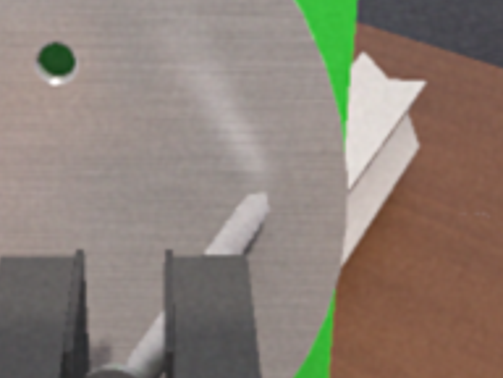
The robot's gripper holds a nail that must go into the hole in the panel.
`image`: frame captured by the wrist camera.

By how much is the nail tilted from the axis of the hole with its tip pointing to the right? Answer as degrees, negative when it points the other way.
15

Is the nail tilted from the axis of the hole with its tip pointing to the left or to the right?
Right

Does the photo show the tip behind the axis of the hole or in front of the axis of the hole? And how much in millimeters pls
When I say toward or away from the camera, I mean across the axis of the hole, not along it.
Behind, 13.9 mm

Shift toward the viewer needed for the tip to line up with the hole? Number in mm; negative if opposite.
13.9

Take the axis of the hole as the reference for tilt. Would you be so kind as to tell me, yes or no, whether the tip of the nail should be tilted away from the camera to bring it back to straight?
No

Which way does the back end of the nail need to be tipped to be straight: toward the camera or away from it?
The back end needs to be tipped away from the camera.

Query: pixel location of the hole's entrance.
[56, 62]

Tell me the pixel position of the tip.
[264, 194]

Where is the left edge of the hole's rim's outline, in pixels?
[36, 60]

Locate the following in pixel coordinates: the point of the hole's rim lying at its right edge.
[75, 64]

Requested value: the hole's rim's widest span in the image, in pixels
40 px

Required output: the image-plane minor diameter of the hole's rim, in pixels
37 px

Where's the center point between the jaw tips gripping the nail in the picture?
[127, 352]

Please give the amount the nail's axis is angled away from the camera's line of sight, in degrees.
23 degrees

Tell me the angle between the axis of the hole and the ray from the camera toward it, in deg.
20 degrees

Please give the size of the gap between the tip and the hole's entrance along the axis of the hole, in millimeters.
1.1 mm

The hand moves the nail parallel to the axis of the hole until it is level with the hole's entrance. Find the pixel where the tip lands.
[263, 190]

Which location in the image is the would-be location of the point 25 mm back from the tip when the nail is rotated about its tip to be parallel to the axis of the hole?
[271, 289]

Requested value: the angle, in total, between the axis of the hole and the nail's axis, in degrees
16 degrees
